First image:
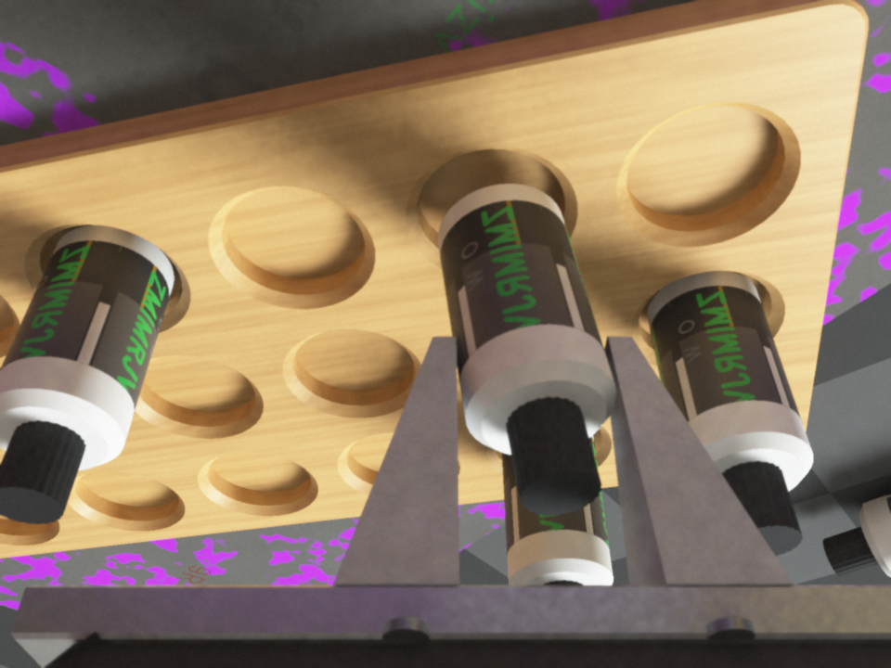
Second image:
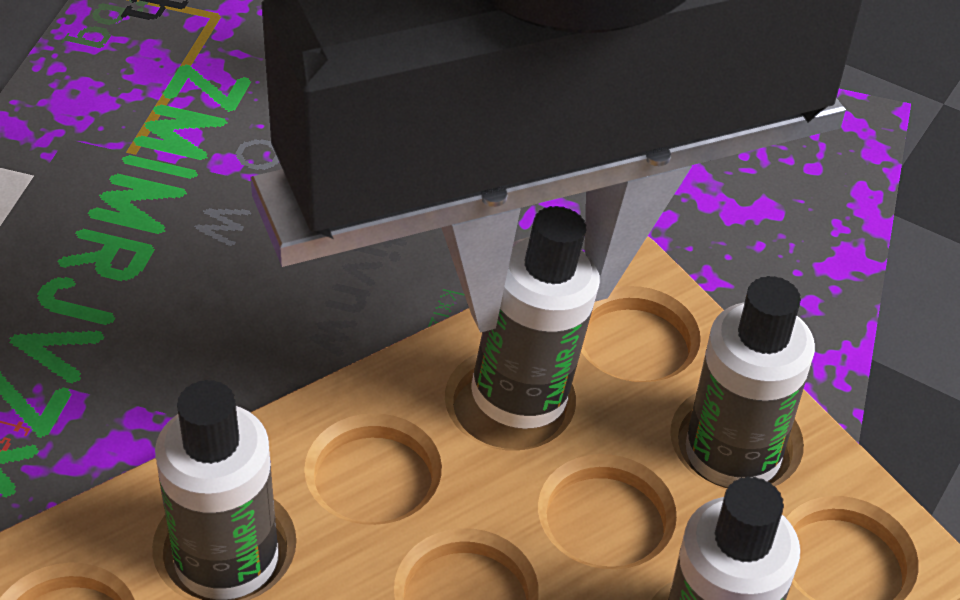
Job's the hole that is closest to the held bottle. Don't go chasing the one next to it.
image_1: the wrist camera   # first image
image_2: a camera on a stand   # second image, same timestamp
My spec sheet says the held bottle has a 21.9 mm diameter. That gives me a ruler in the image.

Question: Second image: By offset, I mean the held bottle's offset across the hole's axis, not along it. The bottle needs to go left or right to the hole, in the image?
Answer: Left
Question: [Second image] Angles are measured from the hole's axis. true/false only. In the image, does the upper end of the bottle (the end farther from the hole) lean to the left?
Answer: false
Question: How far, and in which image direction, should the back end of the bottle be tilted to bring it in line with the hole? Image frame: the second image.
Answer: 5.6° to the left
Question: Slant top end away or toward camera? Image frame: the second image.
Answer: toward
